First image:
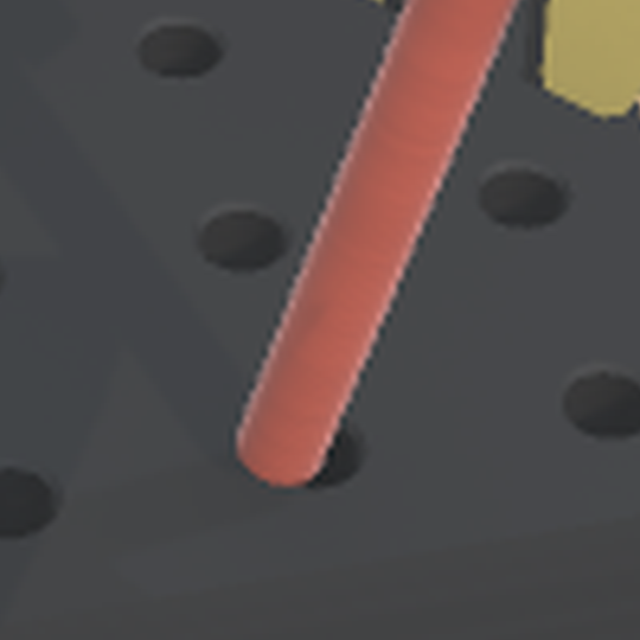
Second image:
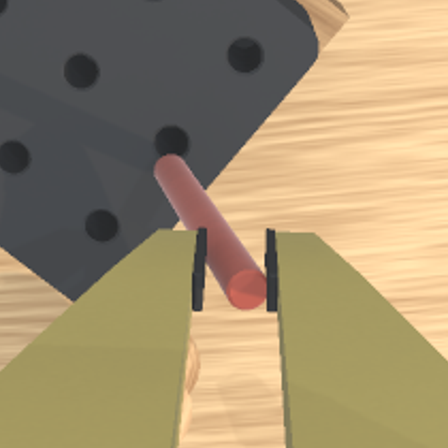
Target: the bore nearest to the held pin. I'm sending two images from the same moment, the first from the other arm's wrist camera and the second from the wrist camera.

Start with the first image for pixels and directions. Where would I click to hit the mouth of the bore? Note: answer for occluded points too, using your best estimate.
[313, 448]
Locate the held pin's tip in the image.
[278, 451]
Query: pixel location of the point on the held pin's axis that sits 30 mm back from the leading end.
[411, 124]
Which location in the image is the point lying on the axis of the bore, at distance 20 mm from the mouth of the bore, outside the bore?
[326, 197]
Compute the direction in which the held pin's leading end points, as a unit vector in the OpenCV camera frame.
[-0.22, 0.62, 0.75]
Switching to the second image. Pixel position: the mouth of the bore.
[170, 143]
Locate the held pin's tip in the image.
[169, 169]
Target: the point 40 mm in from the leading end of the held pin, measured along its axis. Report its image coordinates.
[229, 261]
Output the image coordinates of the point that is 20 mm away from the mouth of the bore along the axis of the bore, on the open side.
[161, 182]
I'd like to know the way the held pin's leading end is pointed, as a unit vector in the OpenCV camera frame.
[-0.22, -0.24, 0.95]
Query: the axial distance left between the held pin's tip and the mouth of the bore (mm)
2.7 mm
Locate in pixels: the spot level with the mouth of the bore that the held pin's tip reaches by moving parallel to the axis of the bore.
[170, 164]
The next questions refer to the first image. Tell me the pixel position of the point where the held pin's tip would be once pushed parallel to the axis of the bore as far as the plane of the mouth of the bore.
[277, 482]
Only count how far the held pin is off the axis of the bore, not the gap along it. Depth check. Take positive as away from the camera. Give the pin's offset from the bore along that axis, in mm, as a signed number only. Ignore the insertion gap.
-2.7
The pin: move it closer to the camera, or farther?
Farther
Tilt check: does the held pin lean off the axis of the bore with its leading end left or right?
left
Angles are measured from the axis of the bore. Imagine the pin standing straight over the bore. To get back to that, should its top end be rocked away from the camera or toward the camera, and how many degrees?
Away from the camera, 7.7 degrees.
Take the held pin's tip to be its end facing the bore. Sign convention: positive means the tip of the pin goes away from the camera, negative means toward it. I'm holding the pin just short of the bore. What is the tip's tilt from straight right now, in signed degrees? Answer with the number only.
7.7
